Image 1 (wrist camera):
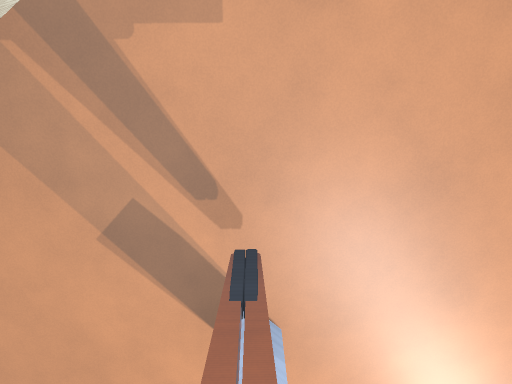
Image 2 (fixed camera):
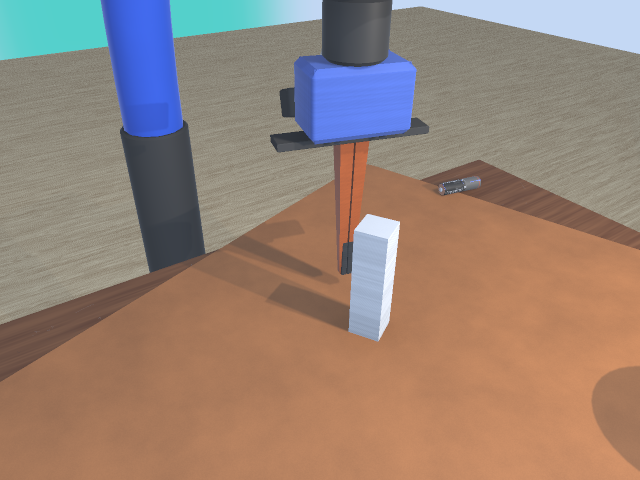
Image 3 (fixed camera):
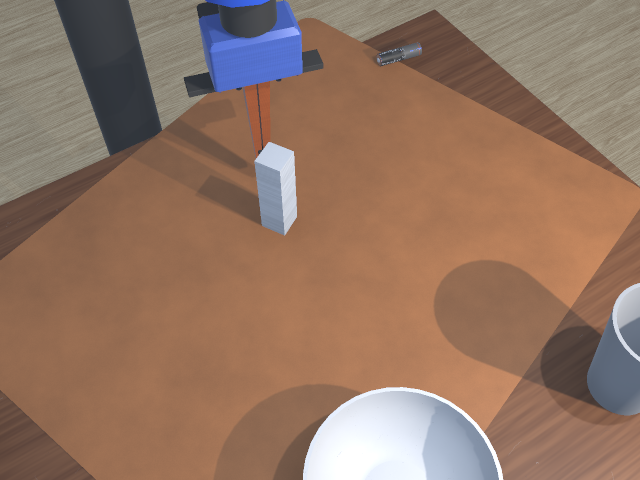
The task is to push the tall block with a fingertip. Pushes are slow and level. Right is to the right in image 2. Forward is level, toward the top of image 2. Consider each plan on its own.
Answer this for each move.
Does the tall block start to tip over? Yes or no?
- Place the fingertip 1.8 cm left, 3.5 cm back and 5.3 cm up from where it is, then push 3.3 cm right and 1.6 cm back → Yes
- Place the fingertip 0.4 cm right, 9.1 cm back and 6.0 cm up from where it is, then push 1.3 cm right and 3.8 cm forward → Yes
